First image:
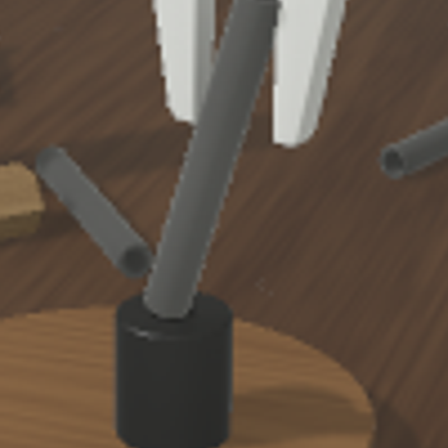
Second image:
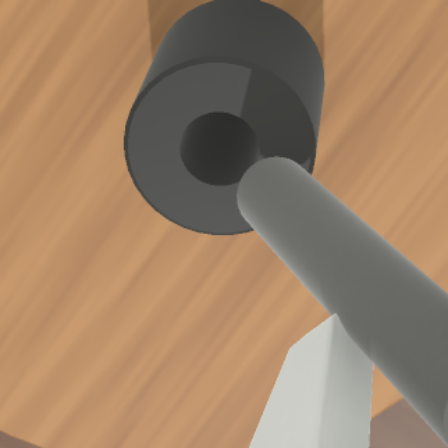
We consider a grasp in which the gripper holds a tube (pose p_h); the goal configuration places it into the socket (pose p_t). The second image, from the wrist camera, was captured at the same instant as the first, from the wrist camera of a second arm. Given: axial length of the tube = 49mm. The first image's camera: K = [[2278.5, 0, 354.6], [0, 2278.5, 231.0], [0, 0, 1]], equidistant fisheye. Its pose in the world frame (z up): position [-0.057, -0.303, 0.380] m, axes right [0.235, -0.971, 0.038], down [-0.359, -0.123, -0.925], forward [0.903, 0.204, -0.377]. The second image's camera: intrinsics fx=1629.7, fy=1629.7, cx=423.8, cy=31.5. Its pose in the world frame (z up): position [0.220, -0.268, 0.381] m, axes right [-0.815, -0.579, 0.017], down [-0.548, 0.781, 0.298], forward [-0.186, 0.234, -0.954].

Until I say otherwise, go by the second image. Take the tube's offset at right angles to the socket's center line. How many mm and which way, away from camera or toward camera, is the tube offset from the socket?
1.3 mm away from the camera.
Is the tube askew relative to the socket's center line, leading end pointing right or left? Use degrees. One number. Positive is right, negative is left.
-16
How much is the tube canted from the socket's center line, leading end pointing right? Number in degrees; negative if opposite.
-16
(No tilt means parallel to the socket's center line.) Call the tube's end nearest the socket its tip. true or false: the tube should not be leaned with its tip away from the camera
true
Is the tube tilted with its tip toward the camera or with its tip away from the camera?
It's tilted 13° with its tip away from the camera.
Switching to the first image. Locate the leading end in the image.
(166, 303)
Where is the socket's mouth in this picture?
(174, 311)
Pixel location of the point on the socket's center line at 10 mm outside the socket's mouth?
(174, 241)
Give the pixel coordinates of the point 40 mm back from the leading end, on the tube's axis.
(245, 49)
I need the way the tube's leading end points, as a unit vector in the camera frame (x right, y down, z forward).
[-0.28, 0.77, 0.57]
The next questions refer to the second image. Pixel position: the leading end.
(274, 194)
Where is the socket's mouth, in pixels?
(219, 149)
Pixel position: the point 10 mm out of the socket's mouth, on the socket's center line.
(205, 197)
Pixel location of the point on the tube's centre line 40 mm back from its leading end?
(443, 360)
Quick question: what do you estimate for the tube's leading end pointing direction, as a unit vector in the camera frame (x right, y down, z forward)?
[-0.33, -0.15, 0.93]
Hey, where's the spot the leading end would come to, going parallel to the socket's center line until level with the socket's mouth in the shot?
(277, 177)
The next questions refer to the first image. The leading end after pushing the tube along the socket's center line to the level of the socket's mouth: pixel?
(166, 328)
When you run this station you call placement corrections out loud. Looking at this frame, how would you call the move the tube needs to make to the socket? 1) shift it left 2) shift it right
2
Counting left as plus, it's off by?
1.0 mm
